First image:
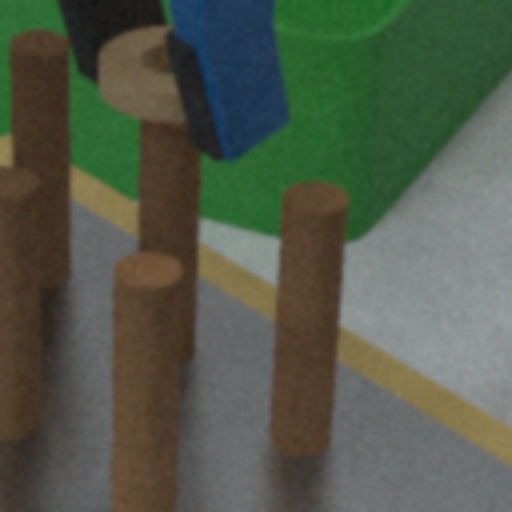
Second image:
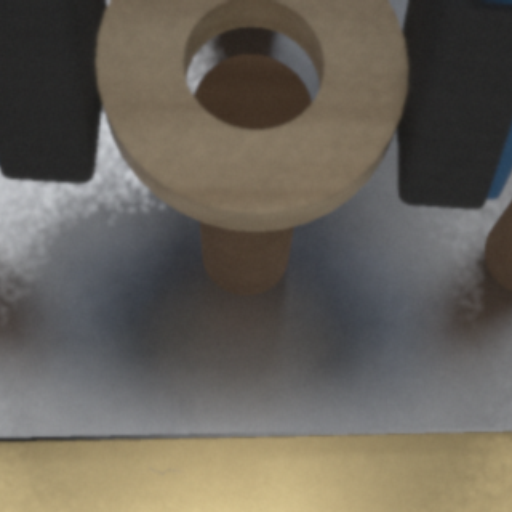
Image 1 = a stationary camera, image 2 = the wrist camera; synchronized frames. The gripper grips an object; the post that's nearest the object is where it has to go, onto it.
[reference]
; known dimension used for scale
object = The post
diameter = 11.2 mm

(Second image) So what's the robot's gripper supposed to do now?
It's lined up and straight, so slide it straight on.
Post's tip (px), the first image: [171, 116]
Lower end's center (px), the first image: [172, 88]
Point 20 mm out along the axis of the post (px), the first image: [173, 11]
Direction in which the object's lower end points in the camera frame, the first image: [-0.01, 0.76, 0.65]
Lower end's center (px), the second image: [253, 89]
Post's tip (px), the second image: [252, 111]
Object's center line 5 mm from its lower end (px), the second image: [254, 66]
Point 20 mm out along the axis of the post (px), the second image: [257, 13]
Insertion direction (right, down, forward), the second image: [-0.12, 0.17, 0.98]
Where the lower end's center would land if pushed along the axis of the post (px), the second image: [251, 112]
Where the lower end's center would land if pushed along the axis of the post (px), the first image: [171, 116]
